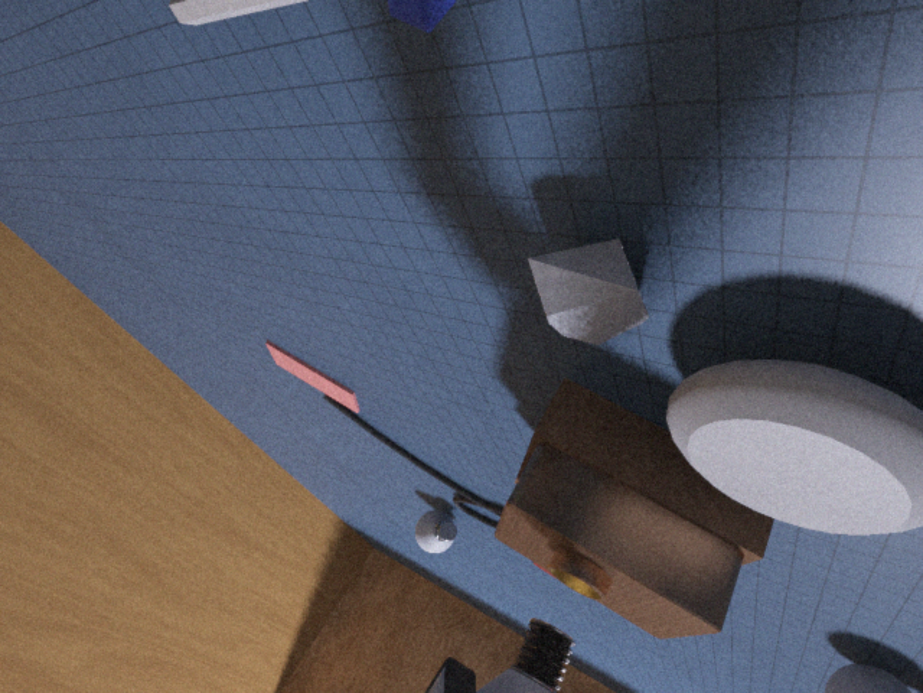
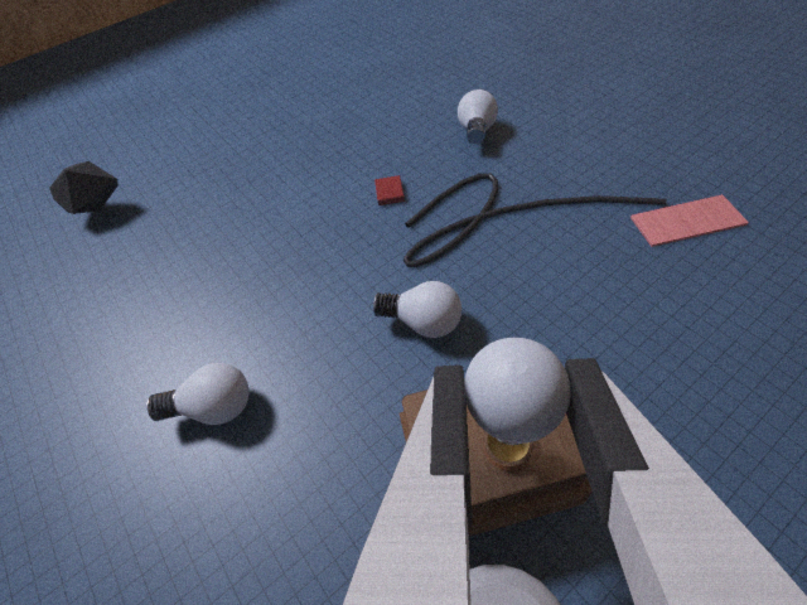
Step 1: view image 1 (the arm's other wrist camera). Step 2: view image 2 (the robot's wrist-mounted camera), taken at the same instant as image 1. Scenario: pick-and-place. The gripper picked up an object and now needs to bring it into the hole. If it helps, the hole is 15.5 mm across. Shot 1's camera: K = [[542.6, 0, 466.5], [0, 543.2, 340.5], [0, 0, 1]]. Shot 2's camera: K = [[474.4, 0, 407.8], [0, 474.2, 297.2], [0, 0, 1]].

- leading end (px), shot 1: (553, 629)
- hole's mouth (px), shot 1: (575, 584)
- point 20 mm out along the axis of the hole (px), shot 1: (544, 653)
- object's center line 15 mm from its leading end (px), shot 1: (530, 686)
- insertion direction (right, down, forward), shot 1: [0.51, -0.73, 0.45]
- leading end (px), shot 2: (511, 426)
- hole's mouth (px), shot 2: (508, 441)
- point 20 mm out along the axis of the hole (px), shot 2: (512, 420)
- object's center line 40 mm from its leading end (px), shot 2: (517, 377)
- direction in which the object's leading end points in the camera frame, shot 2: [0.14, 0.57, 0.81]
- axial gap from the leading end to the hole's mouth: 13.7 mm
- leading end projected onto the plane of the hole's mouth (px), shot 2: (508, 440)
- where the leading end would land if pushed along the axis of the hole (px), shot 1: (574, 583)

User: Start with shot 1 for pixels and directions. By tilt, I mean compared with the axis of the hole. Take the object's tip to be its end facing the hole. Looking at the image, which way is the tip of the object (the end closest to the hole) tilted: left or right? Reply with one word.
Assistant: left

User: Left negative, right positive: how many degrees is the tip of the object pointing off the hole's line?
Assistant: -3°
